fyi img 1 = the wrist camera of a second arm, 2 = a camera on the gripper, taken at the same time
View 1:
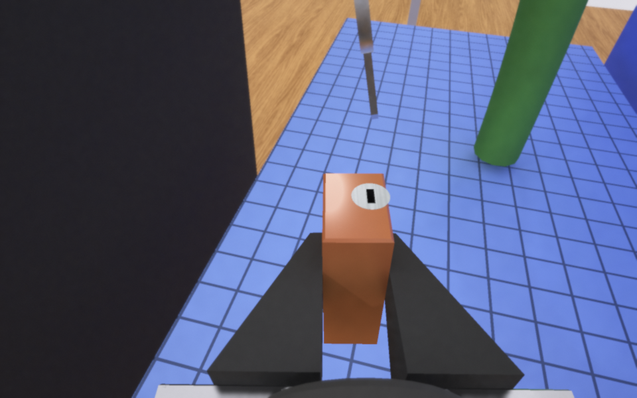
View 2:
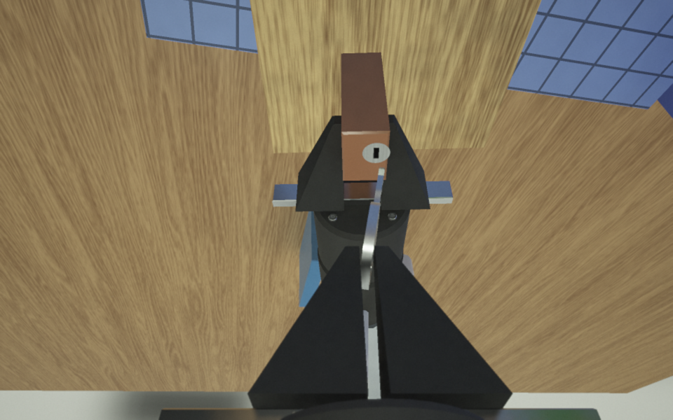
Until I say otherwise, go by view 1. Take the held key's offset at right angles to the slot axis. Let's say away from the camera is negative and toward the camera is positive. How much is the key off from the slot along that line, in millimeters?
-12.3 mm
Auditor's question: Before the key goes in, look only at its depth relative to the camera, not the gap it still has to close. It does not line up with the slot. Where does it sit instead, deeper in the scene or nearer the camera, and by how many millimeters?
Deeper in the scene, 12.3 mm
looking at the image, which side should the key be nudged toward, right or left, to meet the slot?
right
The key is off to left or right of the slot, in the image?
Left
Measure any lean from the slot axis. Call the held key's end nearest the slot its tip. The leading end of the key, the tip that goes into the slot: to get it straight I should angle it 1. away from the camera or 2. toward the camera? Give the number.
2
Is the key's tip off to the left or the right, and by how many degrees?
The right, 10°
